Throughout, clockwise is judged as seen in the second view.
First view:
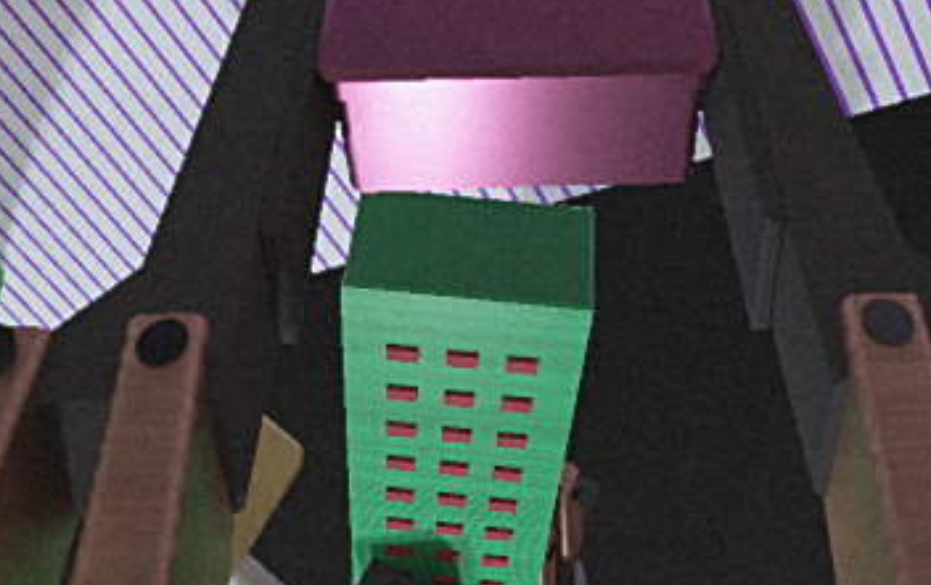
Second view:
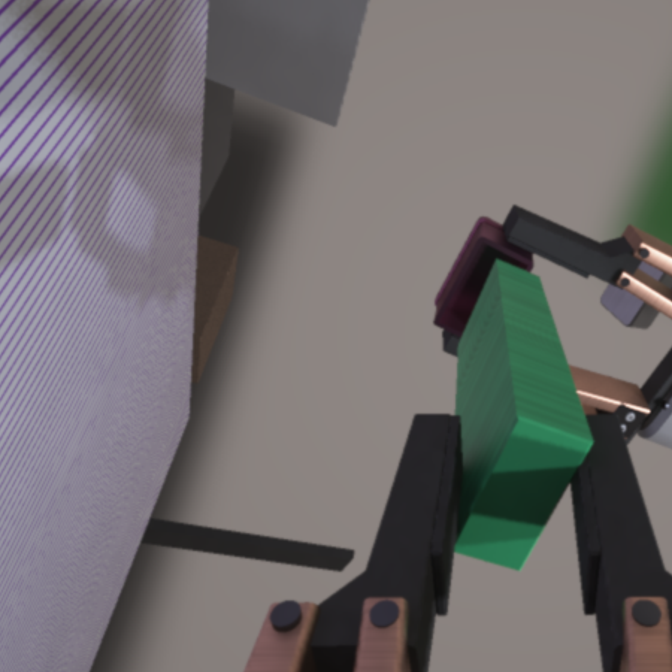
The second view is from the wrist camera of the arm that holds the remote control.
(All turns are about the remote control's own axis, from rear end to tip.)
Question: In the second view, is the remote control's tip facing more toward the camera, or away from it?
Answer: Away

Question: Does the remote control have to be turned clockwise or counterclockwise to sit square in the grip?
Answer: Counterclockwise

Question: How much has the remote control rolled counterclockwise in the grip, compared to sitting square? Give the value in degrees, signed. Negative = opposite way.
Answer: -24
